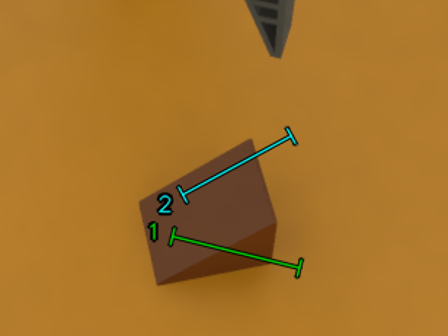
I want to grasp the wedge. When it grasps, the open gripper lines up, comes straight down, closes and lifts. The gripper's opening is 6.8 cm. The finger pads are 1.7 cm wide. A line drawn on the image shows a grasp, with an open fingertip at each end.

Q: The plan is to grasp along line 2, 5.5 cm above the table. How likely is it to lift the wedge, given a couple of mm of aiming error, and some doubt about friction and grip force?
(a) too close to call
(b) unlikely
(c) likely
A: b
